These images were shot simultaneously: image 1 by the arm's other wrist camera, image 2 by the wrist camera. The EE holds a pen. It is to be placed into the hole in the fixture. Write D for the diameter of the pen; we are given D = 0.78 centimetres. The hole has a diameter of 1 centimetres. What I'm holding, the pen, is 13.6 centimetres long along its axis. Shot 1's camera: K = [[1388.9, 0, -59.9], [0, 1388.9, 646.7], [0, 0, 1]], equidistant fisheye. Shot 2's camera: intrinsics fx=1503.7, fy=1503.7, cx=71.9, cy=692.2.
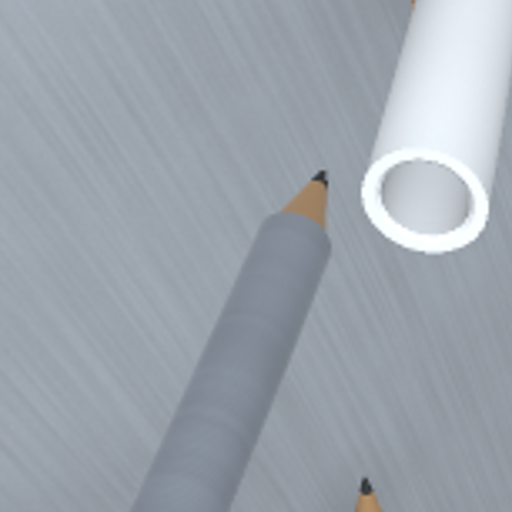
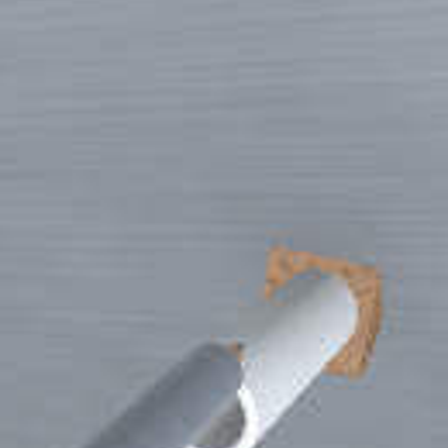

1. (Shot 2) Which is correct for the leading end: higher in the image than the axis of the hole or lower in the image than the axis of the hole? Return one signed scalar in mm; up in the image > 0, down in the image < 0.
10.4
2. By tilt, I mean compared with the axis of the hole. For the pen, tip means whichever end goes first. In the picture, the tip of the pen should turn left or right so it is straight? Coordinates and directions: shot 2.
right
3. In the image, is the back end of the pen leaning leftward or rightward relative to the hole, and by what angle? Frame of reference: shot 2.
Rightward, 2°
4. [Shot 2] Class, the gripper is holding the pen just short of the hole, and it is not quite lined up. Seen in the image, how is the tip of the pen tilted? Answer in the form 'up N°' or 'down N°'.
down 2°
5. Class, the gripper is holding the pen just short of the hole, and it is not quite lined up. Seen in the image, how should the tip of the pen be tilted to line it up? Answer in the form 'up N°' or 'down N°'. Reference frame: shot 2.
up 2°
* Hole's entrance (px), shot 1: x=424, y=201
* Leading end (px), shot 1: x=323, y=172
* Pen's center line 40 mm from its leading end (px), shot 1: x=218, y=421
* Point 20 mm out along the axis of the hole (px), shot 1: x=395, y=321
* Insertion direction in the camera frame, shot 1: [0.38, -0.79, 0.48]
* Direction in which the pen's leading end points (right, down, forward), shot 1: [0.41, -0.77, 0.49]
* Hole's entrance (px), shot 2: x=207, y=418
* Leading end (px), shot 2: x=240, y=347
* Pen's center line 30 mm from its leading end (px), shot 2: x=168, y=416
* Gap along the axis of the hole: 1.1 mm
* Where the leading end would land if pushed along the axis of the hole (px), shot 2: x=243, y=344
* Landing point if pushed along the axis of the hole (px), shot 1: x=325, y=167
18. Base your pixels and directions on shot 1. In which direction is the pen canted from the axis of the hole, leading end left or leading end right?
Right
